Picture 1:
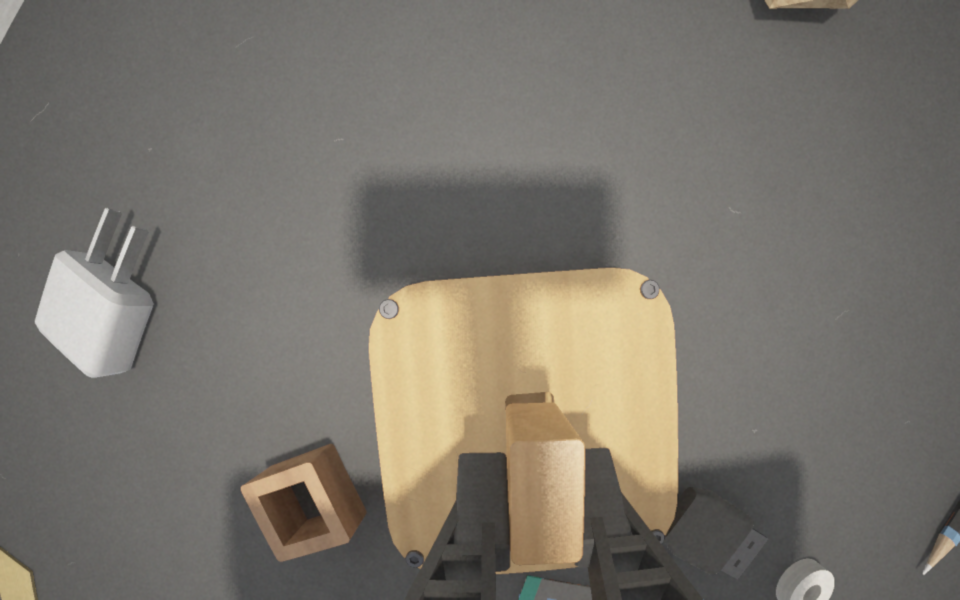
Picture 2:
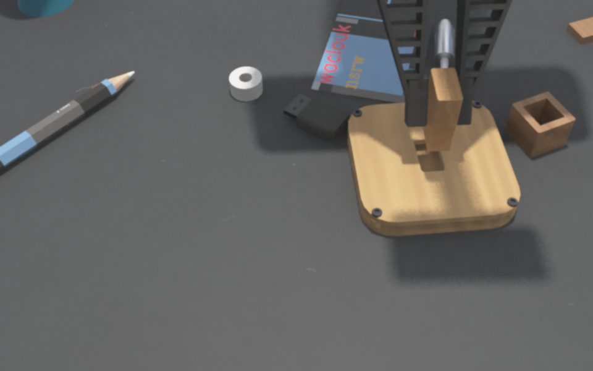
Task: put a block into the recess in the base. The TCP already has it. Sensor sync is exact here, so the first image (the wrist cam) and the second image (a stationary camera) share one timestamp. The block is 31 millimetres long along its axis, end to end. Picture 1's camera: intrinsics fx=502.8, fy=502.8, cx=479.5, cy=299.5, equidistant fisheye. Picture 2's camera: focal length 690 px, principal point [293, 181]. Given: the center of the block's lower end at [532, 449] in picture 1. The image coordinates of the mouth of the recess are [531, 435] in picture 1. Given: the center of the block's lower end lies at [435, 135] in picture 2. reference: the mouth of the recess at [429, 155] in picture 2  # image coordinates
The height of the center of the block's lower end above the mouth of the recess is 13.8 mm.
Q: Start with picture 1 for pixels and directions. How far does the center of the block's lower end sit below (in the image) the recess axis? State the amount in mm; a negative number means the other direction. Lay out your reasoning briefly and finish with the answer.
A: Leading end at [532, 449], recess at [531, 435]
Gap along the axis ≈ 13.8 mm
Pushed straight in, it lands at [527, 432]
Its miss has a component of 3.0 px toward the top of the picture
Scale that way ≈ 4.28 px/mm
Offset = 3.0 / 4.28 = 0.7 mm
=> -0.7
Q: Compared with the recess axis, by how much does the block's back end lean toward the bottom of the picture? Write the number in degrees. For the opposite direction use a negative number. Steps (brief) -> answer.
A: Leading end at [532, 449]
30 mm back along its center line: [547, 503]
If it were straight, that would be at [548, 507]
The difference has a component of 4.4 px toward the top of the picture
At about 6.46 px/mm, that's 4.4 / 6.46 = 0.7 mm
Its back end leans asin(0.7 / 30) = 1° that way, so its leading end points toward the bottom of the picture
=> -1
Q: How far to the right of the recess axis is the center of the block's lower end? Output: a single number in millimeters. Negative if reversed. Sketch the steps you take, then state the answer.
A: Leading end at [532, 449], recess at [531, 435]
Gap along the axis ≈ 13.8 mm
Pushed straight in, it lands at [527, 432]
Its miss has a component of 4.3 px to the left
Scale that way ≈ 4.45 px/mm
Offset = 4.3 / 4.45 = 1.0 mm
=> -1.0
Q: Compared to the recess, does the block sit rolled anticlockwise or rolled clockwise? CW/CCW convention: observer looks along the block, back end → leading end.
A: Clockwise
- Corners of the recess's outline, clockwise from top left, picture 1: [504, 395], [553, 391], [558, 474], [510, 478]
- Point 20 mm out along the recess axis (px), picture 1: [539, 462]
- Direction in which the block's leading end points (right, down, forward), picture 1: [0.03, 0.04, 1.00]
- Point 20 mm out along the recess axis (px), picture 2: [435, 124]
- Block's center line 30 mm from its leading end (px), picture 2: [446, 85]
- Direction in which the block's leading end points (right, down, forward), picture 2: [0.02, 0.62, 0.78]
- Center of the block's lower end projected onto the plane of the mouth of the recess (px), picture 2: [431, 156]
